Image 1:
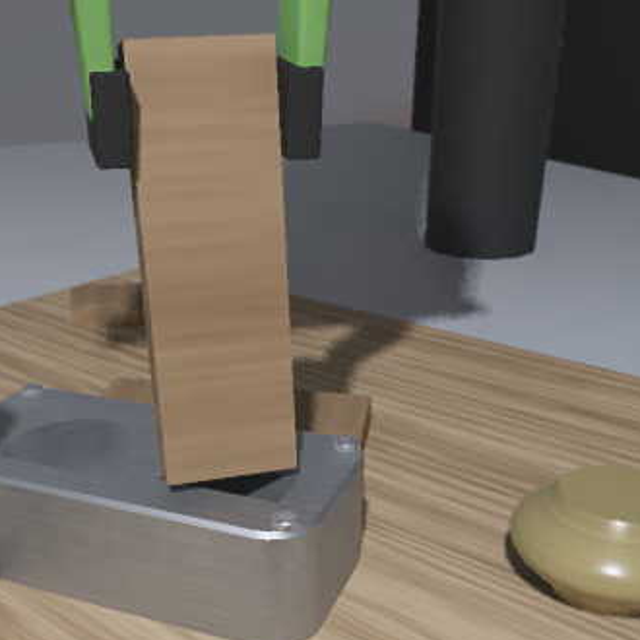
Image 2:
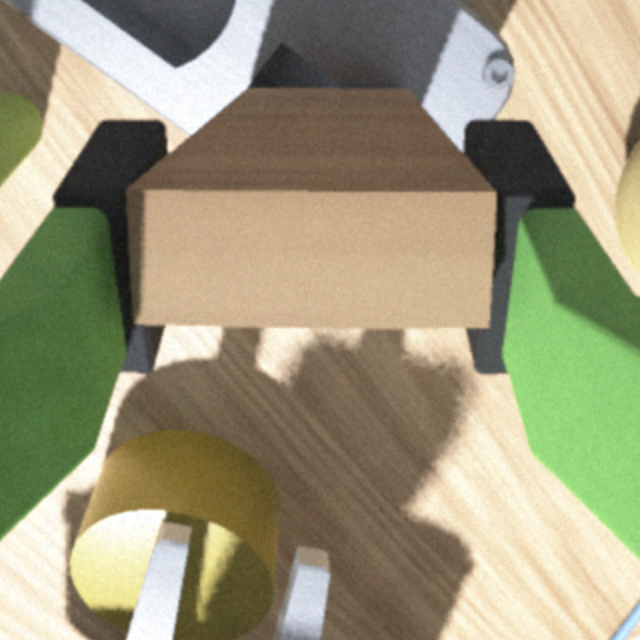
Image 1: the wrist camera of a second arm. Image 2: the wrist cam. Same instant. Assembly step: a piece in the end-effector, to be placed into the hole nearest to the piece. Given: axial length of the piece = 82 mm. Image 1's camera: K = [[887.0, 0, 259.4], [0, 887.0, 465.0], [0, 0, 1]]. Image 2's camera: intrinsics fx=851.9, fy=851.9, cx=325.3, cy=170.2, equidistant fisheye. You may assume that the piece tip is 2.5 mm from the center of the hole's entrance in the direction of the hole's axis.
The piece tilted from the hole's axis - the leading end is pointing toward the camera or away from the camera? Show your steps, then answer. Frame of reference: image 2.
If it were straight, the piece would be seen about 16° from end-on
It's seen about 7° from end-on
Its tail end leans 16 - 7 = 9° toward the camera, so its leading end points away from the camera
Final answer: Away
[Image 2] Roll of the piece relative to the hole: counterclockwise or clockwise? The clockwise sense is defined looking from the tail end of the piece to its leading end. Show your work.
Across its leading end, its midline runs from [246, 119] to [407, 120]
Matched to the hole, that would run from [262, 70] to [390, 168]
So it's rolled about 38° counterclockwise
Final answer: Counterclockwise
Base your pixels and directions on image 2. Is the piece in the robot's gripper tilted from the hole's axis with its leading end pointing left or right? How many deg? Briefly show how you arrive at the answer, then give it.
Leading end at [326, 119]
50 mm back along its center line: [320, 177]
If it were straight, that would be at [324, 243]
The difference has a component of 5.8 px left
At about 8.95 px/mm, that's 5.8 / 8.95 = 0.6 mm
Its tail end leans asin(0.6 / 50) = 1° that way, so its leading end points right
Final answer: 1 degree right
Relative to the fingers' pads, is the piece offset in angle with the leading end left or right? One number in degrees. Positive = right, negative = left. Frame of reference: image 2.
1
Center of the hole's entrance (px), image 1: [228, 479]
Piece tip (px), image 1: [228, 468]
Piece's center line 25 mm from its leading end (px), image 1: [218, 351]
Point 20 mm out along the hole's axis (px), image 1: [225, 391]
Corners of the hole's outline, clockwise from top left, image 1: [158, 478], [182, 457], [298, 479], [278, 503]
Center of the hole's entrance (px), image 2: [326, 115]
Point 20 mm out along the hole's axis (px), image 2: [326, 152]
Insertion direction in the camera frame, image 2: [0.01, -0.34, 0.94]
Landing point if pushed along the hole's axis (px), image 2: [327, 115]
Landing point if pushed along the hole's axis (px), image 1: [228, 479]
